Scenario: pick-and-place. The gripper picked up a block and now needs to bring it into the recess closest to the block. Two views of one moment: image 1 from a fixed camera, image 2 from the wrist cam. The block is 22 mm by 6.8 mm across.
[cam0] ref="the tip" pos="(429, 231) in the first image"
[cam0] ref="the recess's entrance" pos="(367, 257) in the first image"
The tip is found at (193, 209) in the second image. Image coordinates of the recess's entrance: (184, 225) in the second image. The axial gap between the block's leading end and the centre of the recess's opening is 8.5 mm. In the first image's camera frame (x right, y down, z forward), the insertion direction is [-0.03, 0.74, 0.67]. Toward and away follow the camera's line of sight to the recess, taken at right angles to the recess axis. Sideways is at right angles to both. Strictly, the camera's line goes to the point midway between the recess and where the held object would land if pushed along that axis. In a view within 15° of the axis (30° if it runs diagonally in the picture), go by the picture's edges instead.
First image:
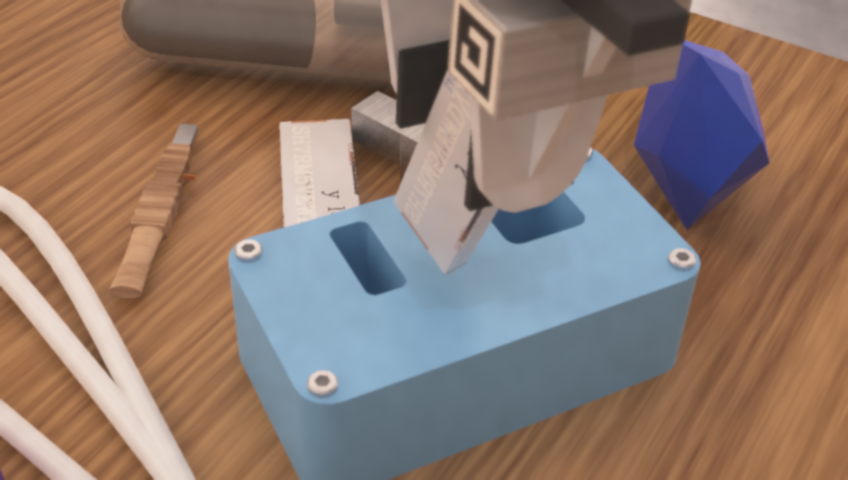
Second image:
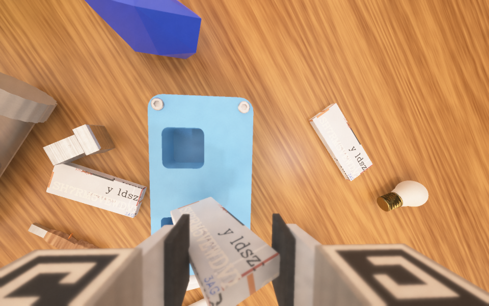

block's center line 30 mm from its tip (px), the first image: (460, 170)
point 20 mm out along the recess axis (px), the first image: (366, 192)
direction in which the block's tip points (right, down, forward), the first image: [-0.21, 0.43, 0.88]
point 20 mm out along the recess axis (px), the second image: (174, 246)
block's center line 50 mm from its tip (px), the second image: (237, 267)
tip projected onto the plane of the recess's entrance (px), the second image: (195, 203)
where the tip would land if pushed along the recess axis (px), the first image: (428, 258)

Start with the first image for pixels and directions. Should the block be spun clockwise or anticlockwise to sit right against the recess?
clockwise

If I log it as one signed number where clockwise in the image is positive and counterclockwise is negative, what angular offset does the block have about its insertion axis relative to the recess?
-11.2°

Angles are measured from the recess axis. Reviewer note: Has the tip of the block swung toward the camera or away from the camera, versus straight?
The tip has swung 21.8° away from the camera.

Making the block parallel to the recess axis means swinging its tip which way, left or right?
right

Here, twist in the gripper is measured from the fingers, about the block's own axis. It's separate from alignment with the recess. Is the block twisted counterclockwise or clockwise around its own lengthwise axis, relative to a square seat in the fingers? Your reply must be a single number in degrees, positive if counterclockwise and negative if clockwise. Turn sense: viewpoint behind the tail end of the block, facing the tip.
11.2
